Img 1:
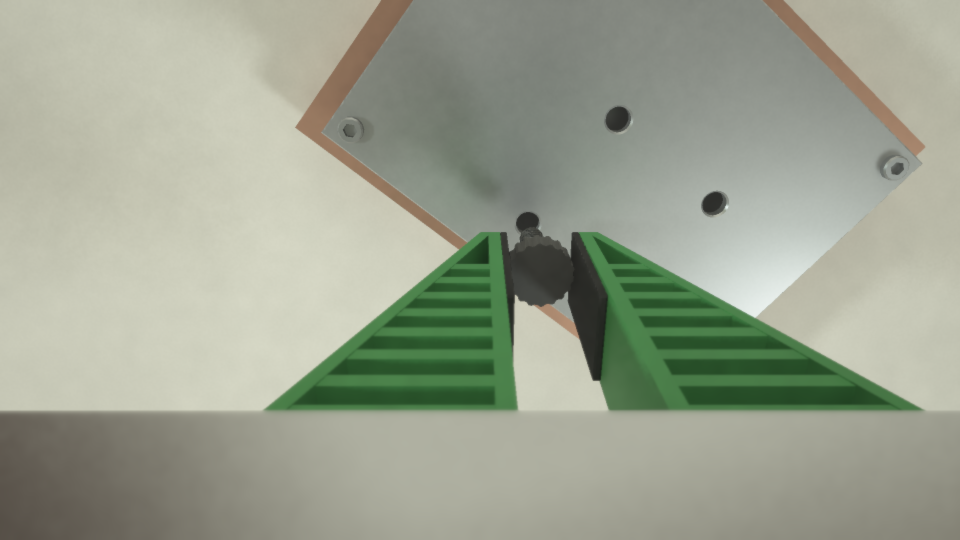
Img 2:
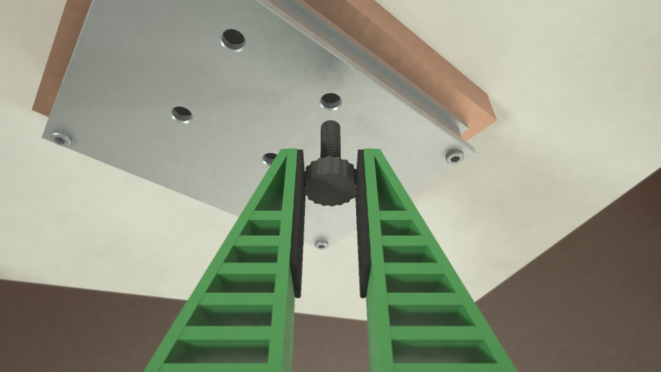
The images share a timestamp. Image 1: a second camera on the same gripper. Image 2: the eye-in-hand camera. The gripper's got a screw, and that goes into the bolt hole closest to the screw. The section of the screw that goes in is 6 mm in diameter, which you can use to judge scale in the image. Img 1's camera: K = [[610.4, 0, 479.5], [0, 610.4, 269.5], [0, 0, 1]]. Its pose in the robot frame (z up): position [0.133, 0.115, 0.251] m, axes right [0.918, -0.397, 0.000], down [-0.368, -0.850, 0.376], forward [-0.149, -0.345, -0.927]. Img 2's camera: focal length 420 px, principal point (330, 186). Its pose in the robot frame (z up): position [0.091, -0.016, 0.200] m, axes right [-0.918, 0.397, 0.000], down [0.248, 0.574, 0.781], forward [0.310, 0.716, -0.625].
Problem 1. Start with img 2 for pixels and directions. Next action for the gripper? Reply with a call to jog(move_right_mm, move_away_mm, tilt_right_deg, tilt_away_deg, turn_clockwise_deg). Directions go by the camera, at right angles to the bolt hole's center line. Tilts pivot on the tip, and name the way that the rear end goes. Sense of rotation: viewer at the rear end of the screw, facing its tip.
jog(0.0, 0.0, 0, 0, 0)

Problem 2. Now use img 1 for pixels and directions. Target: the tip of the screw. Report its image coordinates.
(531, 238)

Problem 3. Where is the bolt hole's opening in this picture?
(528, 224)

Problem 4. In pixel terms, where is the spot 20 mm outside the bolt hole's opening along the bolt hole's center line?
(534, 250)

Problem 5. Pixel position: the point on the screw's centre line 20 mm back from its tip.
(538, 268)

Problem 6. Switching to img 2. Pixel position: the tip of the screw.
(330, 127)

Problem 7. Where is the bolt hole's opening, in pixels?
(330, 102)

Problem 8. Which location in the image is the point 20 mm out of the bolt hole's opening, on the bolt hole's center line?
(330, 147)

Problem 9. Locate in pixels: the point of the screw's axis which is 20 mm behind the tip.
(330, 178)

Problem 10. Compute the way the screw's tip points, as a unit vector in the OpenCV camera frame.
[0.00, -0.78, 0.63]

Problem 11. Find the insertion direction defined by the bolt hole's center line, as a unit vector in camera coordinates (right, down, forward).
[0.00, -0.78, 0.63]

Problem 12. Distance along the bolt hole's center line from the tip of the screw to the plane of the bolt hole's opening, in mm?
11 mm

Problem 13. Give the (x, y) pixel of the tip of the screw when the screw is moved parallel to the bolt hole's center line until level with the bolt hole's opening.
(330, 101)

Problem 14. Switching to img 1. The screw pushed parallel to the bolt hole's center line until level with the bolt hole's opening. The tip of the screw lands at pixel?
(528, 224)

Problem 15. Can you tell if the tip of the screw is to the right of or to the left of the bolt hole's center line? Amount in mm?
0 mm
